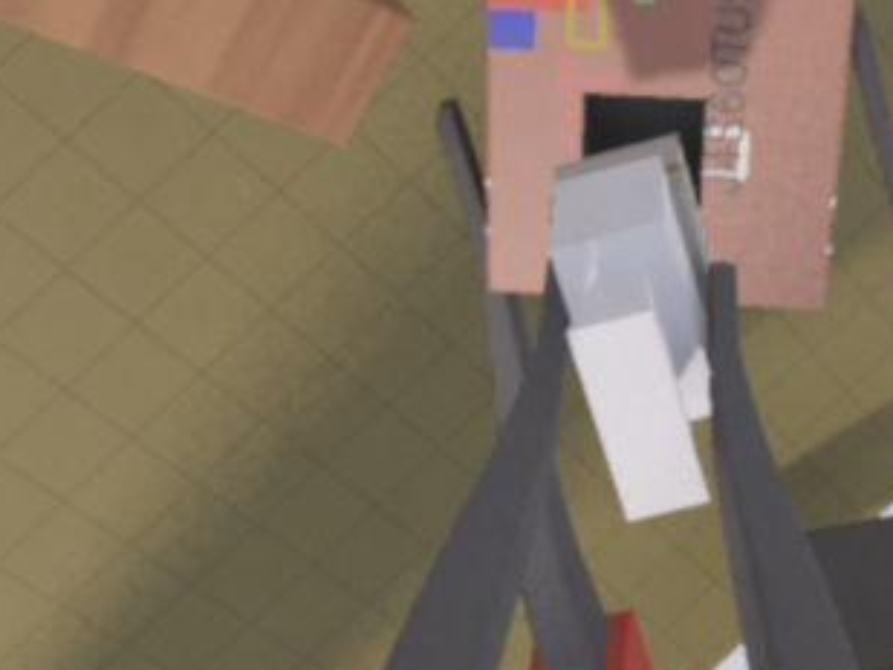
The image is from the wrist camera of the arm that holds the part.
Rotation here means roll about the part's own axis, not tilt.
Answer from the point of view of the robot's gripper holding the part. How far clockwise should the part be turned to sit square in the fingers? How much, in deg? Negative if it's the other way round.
18
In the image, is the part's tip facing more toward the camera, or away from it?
away
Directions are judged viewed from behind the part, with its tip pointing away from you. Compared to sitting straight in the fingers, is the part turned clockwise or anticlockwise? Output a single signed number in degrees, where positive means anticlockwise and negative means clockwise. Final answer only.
18
